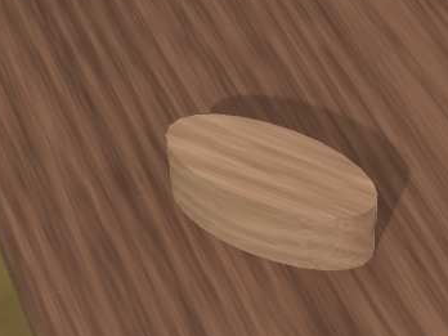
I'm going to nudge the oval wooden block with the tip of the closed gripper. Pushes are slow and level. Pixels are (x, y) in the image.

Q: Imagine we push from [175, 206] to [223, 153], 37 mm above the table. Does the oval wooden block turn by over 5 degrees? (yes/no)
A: yes
